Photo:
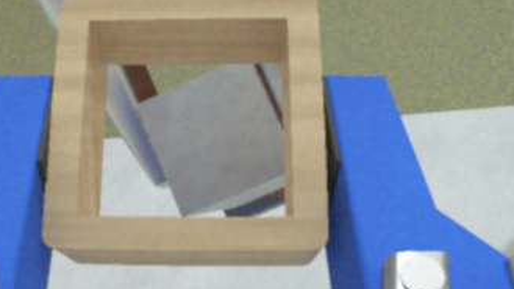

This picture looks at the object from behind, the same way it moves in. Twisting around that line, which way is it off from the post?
Clockwise.
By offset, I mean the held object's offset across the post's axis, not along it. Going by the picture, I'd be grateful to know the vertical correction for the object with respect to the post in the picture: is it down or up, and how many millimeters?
Up, 4 mm
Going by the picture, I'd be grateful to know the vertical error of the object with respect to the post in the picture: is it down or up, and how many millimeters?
Down, 4 mm
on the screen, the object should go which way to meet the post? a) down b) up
b
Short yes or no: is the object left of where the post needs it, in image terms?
No
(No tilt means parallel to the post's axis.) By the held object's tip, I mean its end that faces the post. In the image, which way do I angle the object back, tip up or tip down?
Tip up
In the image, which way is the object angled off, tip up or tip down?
Tip down
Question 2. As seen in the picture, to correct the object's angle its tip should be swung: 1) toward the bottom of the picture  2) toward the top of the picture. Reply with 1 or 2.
2
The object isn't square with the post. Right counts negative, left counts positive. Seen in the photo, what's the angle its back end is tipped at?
-9°
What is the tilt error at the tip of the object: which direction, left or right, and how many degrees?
Left, 9°
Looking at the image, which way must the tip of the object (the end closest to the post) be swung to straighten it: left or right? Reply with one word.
right
